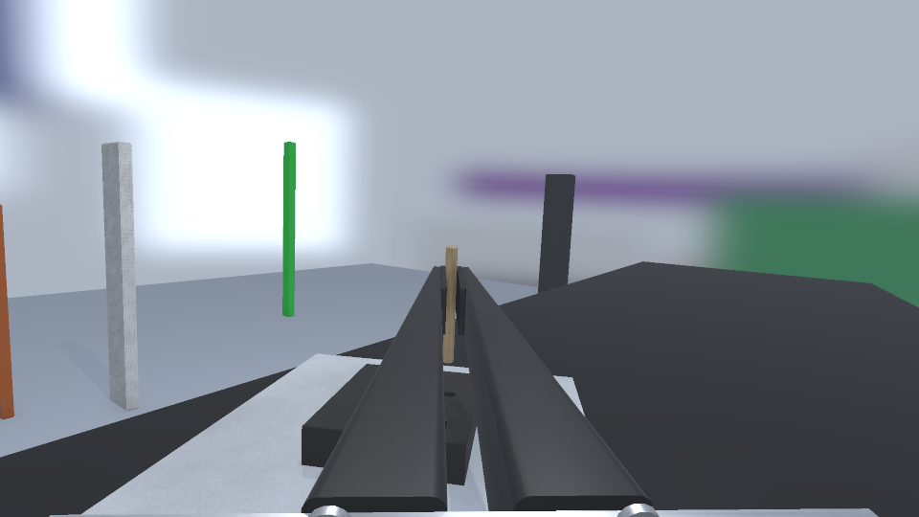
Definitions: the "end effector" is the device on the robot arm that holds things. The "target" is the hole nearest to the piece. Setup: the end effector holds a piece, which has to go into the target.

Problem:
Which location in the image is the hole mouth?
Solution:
(449, 394)
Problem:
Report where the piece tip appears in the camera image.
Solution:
(447, 360)
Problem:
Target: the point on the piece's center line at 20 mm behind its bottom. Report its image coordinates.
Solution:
(449, 312)
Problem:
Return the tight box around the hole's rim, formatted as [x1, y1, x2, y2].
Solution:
[443, 391, 455, 396]
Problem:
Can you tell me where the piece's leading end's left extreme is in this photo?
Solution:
(442, 360)
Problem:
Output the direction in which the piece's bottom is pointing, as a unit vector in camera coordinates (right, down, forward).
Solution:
[-0.04, 0.97, 0.25]
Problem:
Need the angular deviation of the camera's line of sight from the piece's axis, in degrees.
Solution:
63
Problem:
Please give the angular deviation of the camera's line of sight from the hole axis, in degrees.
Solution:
67
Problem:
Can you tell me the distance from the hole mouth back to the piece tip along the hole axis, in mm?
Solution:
13.7
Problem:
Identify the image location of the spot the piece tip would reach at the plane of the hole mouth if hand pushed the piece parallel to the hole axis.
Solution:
(446, 394)
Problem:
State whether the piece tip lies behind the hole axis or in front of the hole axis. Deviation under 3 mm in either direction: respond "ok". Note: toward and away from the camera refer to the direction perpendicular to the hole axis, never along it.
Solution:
ok
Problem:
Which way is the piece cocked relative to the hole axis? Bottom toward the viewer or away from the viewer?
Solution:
away
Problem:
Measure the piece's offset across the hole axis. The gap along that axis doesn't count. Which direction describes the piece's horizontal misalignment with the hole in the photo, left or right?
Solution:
Left
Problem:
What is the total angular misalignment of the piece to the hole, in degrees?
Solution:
9
